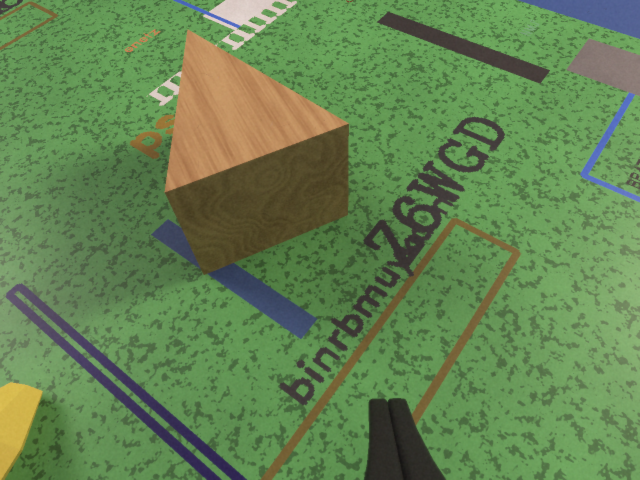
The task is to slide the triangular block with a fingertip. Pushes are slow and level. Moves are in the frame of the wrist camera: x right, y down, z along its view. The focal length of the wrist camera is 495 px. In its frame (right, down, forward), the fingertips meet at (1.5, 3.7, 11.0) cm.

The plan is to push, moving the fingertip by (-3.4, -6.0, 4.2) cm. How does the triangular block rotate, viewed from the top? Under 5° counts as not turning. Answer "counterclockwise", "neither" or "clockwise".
neither

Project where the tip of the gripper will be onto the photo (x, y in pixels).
(256, 167)

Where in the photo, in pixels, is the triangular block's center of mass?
(244, 158)
